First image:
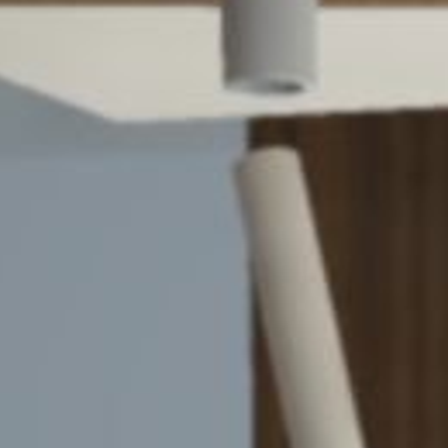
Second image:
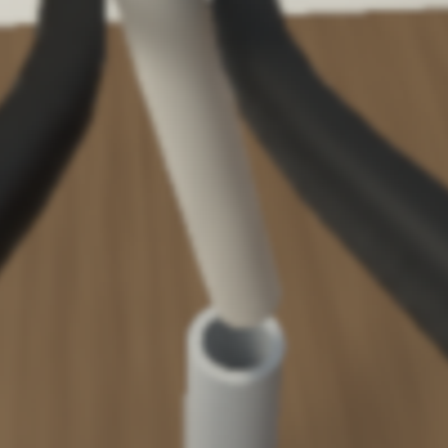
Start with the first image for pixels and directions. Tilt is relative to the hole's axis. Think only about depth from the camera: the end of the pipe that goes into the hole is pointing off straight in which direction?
Away from the camera
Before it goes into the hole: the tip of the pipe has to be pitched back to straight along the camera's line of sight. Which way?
Toward the lens
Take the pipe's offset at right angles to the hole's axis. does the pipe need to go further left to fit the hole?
no
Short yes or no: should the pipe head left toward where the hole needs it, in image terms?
No
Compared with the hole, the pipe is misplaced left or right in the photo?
Left
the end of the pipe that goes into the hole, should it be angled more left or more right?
right
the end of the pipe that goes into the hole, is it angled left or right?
left
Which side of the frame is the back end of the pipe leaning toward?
Right
